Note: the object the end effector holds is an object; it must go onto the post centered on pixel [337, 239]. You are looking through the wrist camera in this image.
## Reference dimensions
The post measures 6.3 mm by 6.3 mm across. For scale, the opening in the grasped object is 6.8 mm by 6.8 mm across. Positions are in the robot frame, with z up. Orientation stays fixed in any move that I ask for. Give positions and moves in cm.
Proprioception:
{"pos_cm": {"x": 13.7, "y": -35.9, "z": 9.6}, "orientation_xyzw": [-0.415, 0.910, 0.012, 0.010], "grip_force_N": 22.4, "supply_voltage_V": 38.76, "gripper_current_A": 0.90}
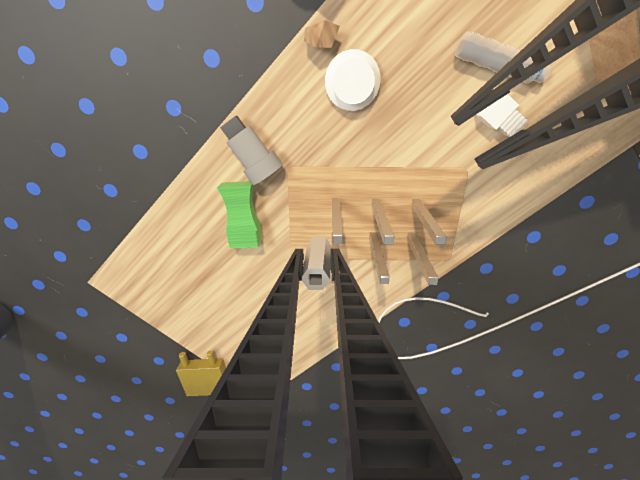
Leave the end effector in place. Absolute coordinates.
{"x": 13.7, "y": -35.9, "z": 9.6}
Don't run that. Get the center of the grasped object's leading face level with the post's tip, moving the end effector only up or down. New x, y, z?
{"x": 13.7, "y": -35.9, "z": 8.5}
